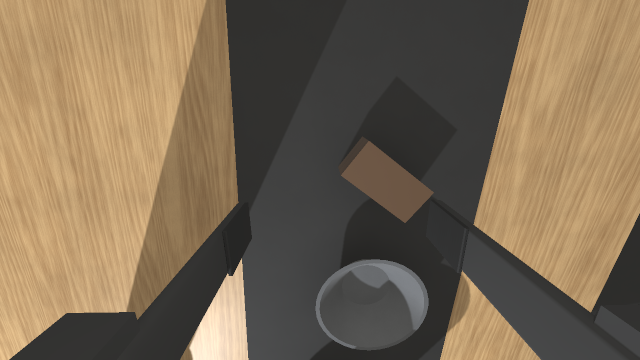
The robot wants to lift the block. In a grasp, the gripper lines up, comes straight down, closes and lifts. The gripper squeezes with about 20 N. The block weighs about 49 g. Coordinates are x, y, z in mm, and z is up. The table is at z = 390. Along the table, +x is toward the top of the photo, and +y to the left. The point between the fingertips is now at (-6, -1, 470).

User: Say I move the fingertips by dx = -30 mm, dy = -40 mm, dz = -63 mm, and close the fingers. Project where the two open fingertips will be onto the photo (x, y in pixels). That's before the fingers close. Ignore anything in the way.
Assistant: (323, 219) and (438, 218)

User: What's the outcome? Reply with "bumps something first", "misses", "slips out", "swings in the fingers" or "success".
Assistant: slips out
